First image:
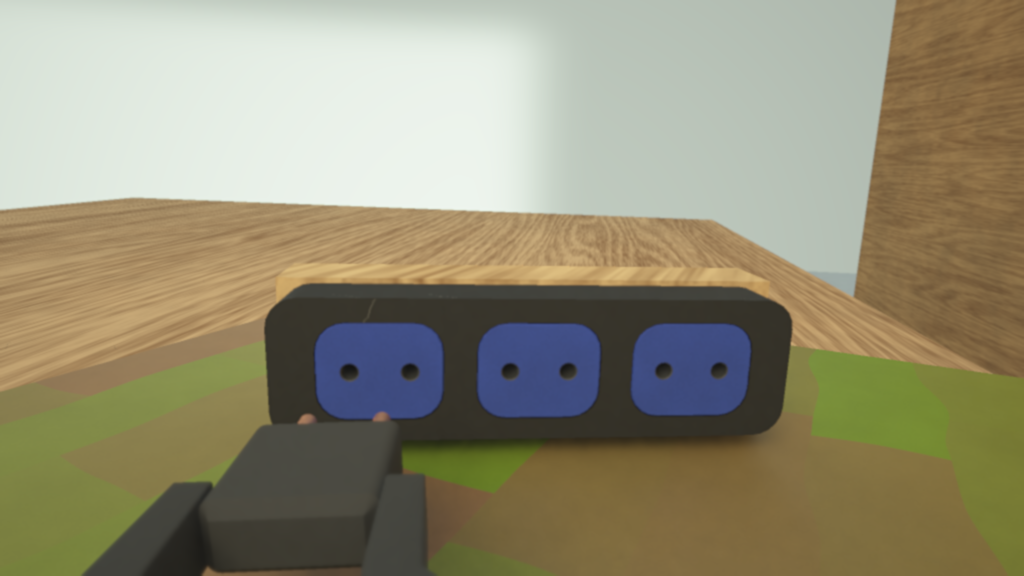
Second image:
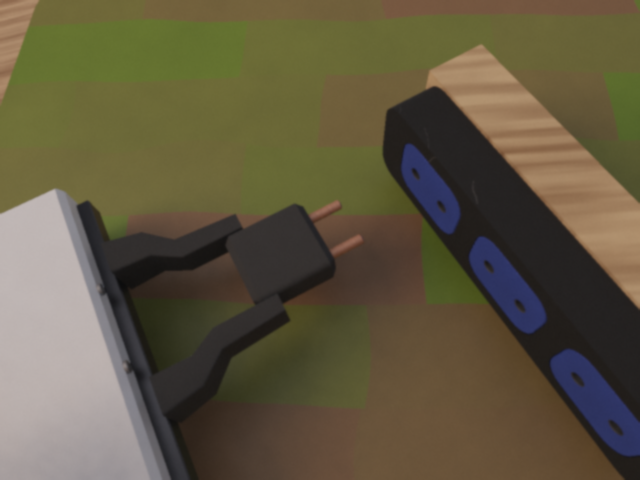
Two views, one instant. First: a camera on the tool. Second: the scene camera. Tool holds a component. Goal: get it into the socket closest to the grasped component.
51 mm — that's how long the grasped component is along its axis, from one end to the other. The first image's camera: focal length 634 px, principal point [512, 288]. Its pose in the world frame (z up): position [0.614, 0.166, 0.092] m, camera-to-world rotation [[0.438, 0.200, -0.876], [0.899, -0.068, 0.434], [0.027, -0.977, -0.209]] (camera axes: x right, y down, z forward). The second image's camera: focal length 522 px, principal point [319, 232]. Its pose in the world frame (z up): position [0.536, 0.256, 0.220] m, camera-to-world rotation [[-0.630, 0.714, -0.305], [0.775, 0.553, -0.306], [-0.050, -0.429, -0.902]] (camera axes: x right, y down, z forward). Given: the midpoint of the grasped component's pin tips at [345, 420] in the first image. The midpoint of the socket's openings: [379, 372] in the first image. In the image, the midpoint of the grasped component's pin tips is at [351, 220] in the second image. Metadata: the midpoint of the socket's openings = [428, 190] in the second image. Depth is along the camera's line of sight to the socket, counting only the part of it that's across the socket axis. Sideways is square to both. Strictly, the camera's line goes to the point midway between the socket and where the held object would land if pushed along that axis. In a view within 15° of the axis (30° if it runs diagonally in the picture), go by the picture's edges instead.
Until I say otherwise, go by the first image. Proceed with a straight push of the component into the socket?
No. Tilt the component's back end 2° to the near side, pivoting on its tip. Turn it 2° clockwise, as seen from its back end. Shift the component 4.4 mm right and 1.7 mm to the near side. Then guide it straight in.
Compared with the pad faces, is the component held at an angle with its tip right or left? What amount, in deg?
0°
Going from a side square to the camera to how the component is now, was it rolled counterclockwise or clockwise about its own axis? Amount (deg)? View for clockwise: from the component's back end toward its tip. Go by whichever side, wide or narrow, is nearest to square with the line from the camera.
Counterclockwise, 27°
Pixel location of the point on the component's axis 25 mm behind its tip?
[323, 469]
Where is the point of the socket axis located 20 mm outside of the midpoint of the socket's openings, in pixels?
[372, 396]
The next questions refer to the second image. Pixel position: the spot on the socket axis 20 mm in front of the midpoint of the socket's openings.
[389, 211]
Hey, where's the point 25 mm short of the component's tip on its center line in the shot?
[298, 247]
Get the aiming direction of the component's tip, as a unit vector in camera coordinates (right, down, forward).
[0.88, -0.45, 0.14]
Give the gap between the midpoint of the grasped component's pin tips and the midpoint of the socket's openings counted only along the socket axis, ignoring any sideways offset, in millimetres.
36.1 mm
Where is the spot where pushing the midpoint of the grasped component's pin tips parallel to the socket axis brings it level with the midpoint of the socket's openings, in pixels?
[421, 182]
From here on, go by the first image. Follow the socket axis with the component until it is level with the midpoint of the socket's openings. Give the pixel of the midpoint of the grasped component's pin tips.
[364, 372]
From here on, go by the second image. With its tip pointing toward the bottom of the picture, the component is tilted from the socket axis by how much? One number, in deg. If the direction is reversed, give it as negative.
1
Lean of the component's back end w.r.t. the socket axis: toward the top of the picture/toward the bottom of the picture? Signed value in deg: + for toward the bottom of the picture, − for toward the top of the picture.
-1
